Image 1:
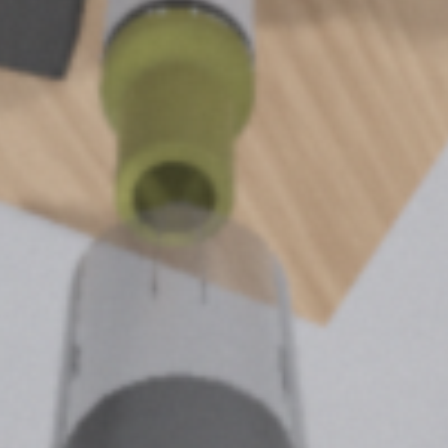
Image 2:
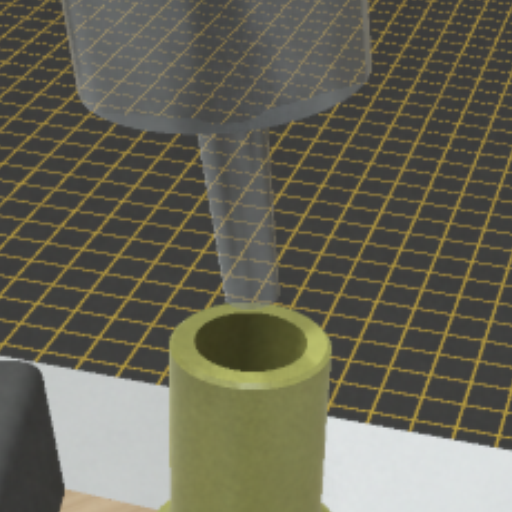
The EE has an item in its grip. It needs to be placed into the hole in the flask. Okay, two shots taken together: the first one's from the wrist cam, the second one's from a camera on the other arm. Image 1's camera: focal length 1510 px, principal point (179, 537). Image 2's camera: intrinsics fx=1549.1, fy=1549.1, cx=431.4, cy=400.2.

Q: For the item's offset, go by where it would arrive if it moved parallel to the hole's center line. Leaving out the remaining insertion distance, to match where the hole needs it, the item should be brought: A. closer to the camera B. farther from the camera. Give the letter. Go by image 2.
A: A
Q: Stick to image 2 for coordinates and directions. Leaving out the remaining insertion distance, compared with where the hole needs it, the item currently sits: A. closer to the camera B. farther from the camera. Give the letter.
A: B
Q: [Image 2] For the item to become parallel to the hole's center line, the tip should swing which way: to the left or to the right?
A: Left
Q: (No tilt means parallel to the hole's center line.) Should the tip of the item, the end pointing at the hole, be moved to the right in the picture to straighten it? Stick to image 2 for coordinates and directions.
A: No
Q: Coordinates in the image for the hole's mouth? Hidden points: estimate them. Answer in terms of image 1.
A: (174, 198)
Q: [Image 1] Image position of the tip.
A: (179, 219)
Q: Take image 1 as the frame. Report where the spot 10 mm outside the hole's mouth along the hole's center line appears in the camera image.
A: (172, 249)
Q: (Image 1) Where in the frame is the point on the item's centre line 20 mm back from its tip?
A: (179, 309)
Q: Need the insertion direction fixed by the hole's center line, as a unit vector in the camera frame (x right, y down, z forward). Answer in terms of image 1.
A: [0.02, -0.72, 0.70]
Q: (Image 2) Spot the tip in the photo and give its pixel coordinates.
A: (252, 295)
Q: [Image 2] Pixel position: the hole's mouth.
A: (251, 341)
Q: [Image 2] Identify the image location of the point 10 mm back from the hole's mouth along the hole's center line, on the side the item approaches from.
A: (254, 237)
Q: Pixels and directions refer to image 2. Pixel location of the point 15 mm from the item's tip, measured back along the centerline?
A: (232, 131)
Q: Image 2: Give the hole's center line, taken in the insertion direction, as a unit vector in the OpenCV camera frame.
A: [-0.09, 0.83, 0.55]
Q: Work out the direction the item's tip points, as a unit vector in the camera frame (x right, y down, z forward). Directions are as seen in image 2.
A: [0.04, 0.83, 0.56]
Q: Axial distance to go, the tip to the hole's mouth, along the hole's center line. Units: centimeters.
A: 0.41 cm
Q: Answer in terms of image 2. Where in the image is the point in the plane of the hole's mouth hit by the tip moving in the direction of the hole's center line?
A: (251, 337)
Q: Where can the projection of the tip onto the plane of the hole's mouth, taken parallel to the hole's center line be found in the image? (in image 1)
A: (179, 198)
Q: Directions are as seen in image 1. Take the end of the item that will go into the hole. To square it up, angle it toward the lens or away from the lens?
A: Toward the lens
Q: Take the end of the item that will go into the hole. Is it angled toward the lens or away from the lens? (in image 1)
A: Away from the lens
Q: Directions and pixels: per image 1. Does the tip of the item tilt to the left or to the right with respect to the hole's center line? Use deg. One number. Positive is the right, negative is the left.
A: -1
